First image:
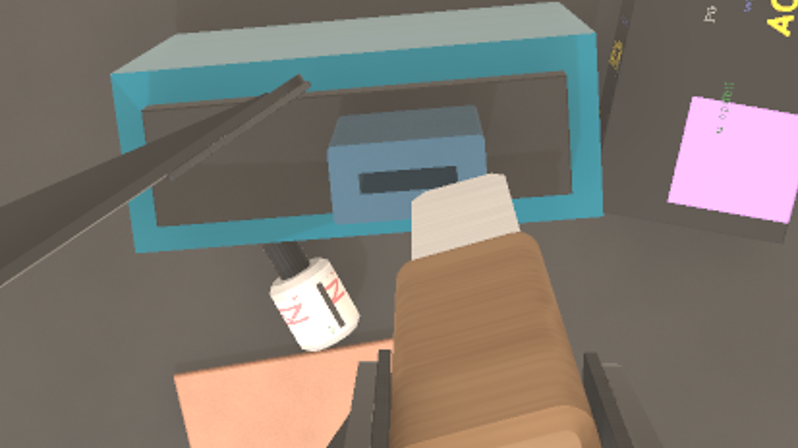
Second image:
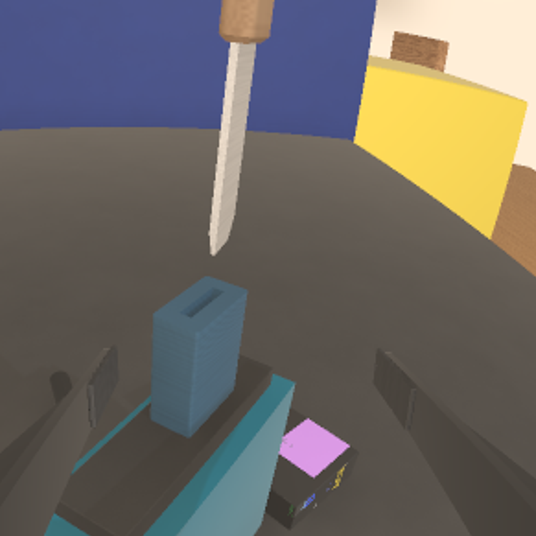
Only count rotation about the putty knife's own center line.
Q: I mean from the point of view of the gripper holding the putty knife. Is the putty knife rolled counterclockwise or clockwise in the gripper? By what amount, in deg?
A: Counterclockwise, 17°

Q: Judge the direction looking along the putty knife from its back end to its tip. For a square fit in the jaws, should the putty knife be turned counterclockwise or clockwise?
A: Clockwise

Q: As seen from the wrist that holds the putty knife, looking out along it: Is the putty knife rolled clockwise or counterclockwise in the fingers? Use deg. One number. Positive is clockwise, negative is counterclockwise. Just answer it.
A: -17

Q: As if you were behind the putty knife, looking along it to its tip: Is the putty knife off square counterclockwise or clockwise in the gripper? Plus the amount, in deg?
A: Counterclockwise, 17°

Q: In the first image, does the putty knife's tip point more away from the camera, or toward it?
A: Away
